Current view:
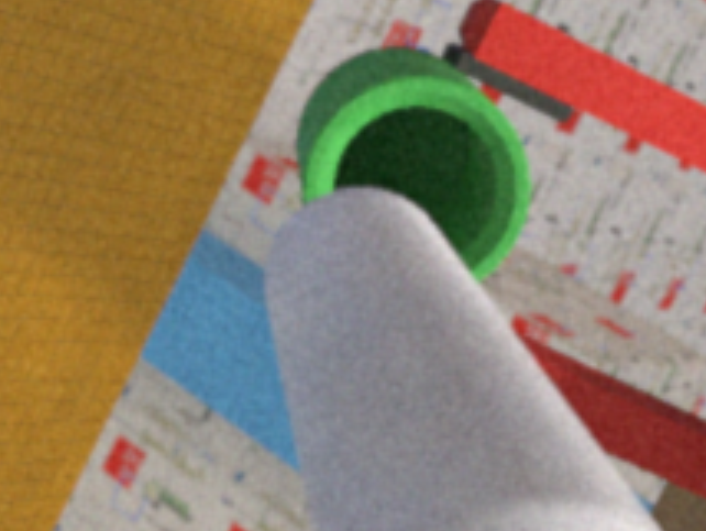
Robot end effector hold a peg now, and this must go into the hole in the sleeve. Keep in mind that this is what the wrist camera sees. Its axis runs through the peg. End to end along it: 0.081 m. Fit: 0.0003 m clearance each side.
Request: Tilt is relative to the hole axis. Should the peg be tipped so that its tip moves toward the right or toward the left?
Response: Its tip should move toward the right.

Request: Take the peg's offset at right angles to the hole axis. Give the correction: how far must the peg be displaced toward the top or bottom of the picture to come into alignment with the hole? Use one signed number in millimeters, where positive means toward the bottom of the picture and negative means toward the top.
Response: -3 mm

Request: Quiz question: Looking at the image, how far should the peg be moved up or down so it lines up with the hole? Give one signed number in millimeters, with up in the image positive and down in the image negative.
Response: +3 mm

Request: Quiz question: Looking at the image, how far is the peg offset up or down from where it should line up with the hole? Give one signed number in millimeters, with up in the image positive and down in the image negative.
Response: -3 mm

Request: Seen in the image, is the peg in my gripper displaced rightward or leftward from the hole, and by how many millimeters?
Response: Leftward, 8 mm

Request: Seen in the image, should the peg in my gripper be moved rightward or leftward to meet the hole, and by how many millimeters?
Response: Rightward, 8 mm

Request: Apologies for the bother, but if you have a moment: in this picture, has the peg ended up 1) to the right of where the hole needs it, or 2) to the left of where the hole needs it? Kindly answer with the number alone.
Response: 2
